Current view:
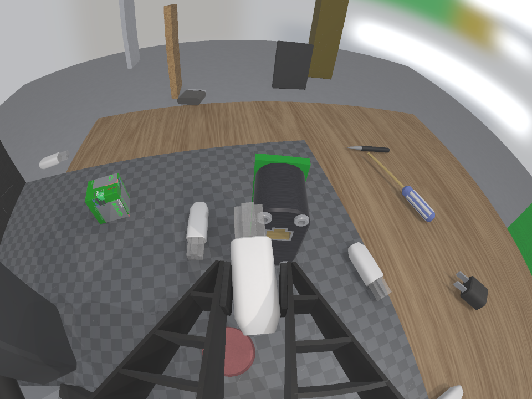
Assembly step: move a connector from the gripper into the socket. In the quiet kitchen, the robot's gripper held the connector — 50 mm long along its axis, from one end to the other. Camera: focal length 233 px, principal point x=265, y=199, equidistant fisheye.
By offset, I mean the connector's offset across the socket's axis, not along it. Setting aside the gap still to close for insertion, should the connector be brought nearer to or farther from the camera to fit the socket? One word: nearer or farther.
farther
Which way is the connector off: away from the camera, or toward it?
toward
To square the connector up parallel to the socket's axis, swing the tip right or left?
right
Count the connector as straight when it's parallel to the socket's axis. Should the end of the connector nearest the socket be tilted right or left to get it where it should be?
right
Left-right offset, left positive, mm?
14.0 mm
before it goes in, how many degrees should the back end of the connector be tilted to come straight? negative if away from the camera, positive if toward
+7.1°
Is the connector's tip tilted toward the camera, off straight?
Yes.
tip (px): x=248, y=209
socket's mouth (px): x=278, y=235
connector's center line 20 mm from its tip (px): x=252, y=254
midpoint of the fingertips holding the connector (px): x=256, y=269
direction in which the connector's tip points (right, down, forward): [-0.10, -0.83, 0.55]
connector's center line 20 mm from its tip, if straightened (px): x=244, y=251
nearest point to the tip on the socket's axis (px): x=278, y=239
